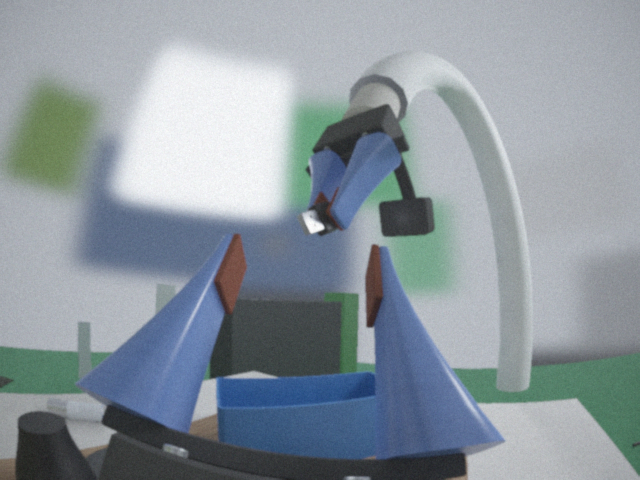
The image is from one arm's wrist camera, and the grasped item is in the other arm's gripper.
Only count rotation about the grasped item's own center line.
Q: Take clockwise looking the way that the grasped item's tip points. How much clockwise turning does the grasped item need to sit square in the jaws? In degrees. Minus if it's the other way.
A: -16

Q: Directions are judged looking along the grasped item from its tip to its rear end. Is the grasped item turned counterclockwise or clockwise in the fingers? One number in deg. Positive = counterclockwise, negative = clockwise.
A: +16

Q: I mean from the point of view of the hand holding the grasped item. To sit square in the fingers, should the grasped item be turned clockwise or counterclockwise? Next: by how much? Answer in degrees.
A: counterclockwise, 16°
